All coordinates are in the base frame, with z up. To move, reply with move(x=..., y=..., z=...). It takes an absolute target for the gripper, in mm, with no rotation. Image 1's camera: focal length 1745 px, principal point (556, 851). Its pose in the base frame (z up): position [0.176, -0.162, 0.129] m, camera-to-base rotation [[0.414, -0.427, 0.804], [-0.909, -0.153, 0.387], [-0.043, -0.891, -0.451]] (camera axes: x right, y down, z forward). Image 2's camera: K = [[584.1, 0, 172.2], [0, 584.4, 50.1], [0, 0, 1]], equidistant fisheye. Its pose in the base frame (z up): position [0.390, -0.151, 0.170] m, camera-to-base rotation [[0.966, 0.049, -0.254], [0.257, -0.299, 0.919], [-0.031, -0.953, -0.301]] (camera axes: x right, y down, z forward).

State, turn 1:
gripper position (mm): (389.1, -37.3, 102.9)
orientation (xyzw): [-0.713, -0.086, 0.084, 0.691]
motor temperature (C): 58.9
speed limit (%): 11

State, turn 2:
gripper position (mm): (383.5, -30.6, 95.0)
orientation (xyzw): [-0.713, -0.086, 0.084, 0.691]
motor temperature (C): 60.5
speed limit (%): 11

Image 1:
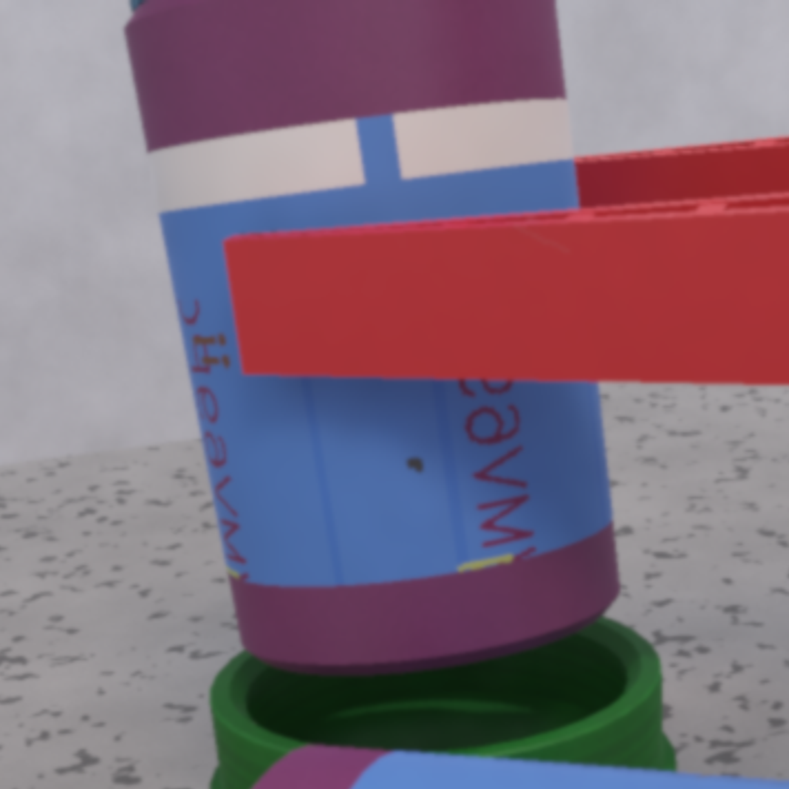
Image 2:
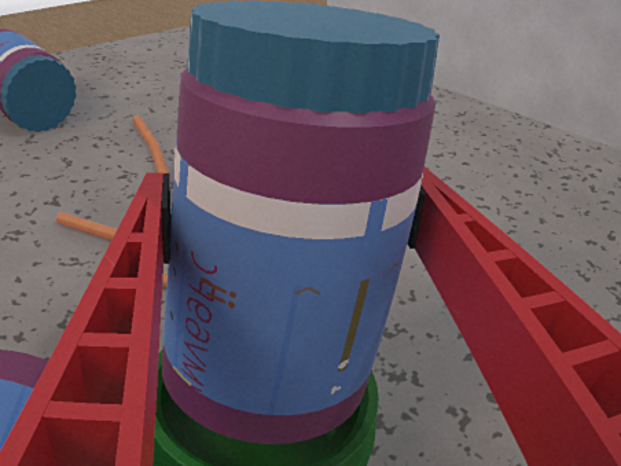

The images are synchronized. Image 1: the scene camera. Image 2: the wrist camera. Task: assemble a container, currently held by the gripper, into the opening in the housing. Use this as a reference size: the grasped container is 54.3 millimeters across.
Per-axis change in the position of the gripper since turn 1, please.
(-5.6, 6.7, -7.9)

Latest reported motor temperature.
60.5 C

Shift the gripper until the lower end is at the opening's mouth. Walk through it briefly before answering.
Now at (383.5, -30.6, 95.0)
Move by (-0.2, 0.0, -6.9)
x: 383.5 - 0.2 = 383.3
y: -30.6 + 0.0 = -30.6
z: 95.0 - 6.9 = 88.1
=> move(x=383.3, y=-30.6, z=88.1)

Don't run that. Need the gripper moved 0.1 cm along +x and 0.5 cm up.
move(x=384.5, y=-30.6, z=100.0)
